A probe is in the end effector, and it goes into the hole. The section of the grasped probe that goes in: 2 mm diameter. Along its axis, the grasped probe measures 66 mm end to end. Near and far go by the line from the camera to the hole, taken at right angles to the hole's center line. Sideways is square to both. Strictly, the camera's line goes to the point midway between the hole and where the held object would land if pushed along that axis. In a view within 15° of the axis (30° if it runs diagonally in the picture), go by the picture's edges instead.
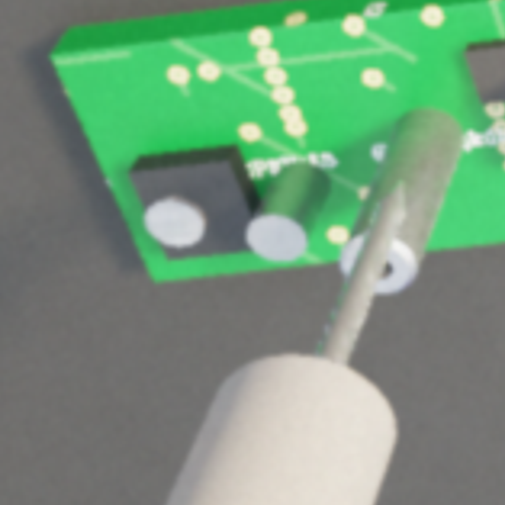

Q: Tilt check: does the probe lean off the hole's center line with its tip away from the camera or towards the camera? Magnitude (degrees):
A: 0 deg

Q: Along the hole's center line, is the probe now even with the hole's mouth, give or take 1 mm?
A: Yes

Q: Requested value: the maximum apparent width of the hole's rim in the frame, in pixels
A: 34 px

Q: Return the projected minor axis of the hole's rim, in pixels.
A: 25 px

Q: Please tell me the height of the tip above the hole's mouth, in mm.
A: 0 mm

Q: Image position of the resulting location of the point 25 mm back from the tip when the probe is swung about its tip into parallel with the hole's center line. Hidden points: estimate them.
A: [293, 452]

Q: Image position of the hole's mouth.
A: [376, 267]

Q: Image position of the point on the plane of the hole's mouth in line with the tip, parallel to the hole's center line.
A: [402, 181]

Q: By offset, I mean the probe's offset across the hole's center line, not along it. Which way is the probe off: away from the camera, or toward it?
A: toward

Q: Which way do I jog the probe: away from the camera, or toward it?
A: away

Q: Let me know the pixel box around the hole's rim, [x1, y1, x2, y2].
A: [359, 255, 393, 280]

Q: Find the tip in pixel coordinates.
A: [401, 182]

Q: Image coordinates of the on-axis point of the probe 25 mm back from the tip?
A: [293, 452]
